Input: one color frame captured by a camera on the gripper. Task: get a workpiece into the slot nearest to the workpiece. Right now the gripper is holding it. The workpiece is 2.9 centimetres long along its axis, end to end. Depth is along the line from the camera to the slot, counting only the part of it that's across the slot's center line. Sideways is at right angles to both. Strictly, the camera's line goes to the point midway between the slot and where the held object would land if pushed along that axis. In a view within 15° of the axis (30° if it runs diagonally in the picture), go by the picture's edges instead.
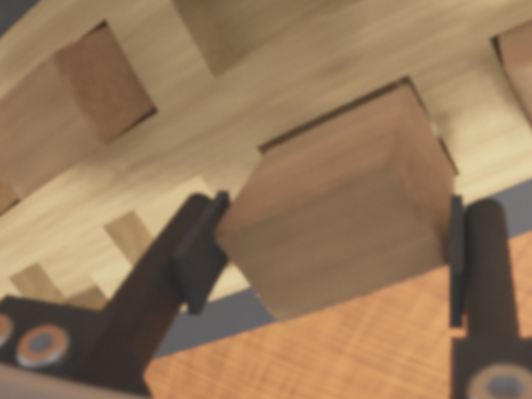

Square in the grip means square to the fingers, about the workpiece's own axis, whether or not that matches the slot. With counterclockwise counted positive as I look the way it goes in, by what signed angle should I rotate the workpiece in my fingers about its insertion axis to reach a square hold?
-25°
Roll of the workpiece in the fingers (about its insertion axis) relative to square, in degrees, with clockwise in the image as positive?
-25°
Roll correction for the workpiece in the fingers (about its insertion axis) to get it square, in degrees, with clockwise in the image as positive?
25°
